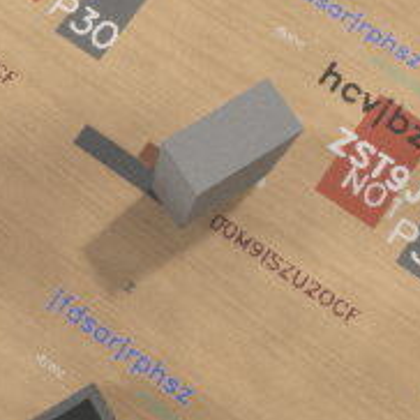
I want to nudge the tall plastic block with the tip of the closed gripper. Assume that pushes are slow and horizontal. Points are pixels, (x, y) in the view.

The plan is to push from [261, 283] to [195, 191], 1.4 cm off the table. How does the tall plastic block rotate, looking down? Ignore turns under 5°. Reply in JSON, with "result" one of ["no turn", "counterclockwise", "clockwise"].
{"result": "clockwise"}
